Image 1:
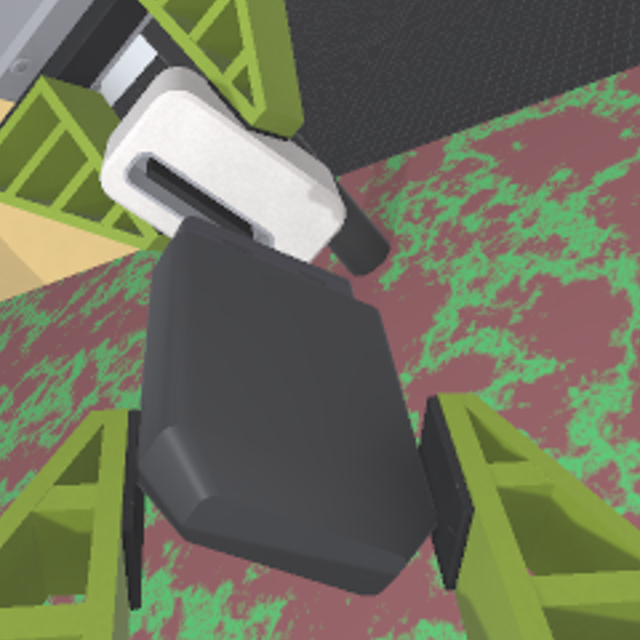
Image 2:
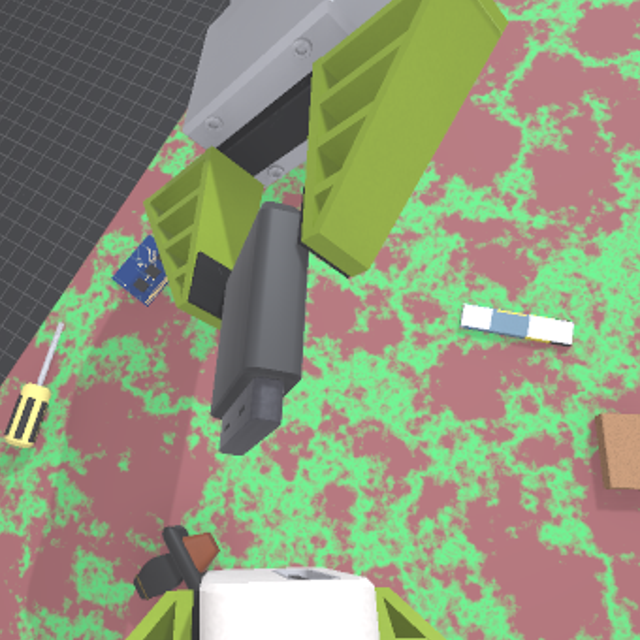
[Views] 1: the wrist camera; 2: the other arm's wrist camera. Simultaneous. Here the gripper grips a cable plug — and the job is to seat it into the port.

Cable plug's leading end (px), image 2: (246, 440)
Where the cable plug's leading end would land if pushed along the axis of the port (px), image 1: (252, 193)
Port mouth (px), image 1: (200, 209)

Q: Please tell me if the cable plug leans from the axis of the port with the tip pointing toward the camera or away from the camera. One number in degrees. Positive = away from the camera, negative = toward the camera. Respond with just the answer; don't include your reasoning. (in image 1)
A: -8
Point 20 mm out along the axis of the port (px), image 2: (295, 461)
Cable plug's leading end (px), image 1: (264, 260)
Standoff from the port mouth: 2.53 cm
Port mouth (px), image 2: (301, 573)

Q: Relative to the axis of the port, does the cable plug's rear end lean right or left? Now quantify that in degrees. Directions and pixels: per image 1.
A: 2° left

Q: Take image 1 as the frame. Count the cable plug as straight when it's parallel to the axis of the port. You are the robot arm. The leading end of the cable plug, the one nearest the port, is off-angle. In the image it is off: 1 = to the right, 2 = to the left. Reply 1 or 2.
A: 1

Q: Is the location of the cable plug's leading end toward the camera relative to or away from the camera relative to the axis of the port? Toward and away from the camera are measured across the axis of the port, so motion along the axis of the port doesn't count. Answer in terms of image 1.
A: Toward
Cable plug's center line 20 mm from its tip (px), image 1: (274, 349)

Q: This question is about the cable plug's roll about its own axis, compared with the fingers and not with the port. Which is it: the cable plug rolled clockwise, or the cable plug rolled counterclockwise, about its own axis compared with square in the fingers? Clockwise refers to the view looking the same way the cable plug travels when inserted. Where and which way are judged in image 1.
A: Clockwise

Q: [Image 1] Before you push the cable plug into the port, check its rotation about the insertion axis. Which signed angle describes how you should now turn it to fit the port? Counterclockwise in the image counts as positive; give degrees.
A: -10°

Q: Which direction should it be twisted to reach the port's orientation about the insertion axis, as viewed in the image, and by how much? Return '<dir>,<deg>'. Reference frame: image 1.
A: clockwise,10
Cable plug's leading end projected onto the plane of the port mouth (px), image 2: (250, 573)
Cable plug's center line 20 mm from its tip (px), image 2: (255, 350)

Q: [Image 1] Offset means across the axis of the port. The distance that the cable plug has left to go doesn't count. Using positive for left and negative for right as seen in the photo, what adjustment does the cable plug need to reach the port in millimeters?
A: +10.5 mm

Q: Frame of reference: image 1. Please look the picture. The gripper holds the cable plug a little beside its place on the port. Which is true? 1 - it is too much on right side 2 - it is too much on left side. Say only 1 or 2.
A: 1
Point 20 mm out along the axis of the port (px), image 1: (202, 263)
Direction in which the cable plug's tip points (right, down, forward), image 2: [-0.10, 0.91, -0.40]

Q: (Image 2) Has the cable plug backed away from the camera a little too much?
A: Yes

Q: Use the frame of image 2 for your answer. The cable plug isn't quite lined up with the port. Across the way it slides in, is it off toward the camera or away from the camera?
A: away
